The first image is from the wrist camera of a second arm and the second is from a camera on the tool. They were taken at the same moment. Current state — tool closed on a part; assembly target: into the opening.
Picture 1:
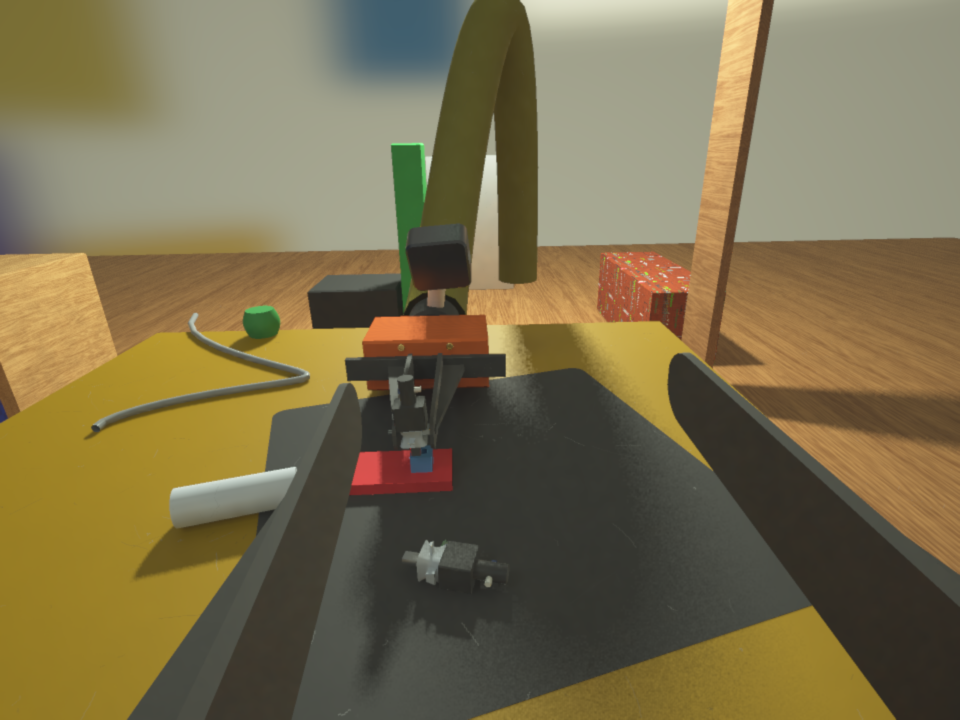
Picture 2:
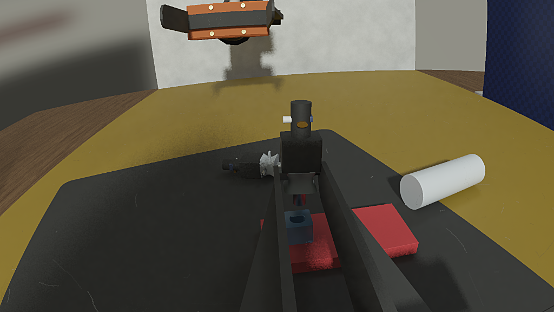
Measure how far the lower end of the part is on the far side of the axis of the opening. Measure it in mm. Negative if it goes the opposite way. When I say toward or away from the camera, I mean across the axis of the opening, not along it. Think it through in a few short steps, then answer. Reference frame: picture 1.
Picture 1: leading end at [416, 454], opening at [421, 451]
Picture 2: leading end at [299, 203], opening at [297, 218]
Let g be the gap along the axis, d the offset away from picture 1's camera, and s the offset to the right in picture 1
s ≈ -2.7 mm
In picture 1 it looks -1.3 mm out along the axis: 0.85 g + 0.53 d = -1.3
In picture 2 it looks 6.8 mm out along the axis: 0.81 g - 0.58 d - 0.12 s = 6.8
Solving: g = 2.9 mm, d = -7.1 mm
Answer: -7.1
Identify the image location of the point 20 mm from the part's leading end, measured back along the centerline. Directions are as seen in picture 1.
[411, 422]
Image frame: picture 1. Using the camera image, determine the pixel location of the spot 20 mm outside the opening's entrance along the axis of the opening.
[419, 420]
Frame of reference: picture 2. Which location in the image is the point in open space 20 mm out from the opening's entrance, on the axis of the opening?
[295, 178]
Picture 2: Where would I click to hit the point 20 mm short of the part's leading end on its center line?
[300, 162]
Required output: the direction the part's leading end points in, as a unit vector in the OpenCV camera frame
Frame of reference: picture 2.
[0.01, 0.92, 0.40]
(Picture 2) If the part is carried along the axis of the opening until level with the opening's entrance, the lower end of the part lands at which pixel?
[299, 208]
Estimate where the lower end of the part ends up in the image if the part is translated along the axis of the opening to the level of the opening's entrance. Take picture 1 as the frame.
[416, 459]
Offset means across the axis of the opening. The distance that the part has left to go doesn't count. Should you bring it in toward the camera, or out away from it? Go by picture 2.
In toward the camera
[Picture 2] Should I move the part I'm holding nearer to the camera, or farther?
I should move it nearer.
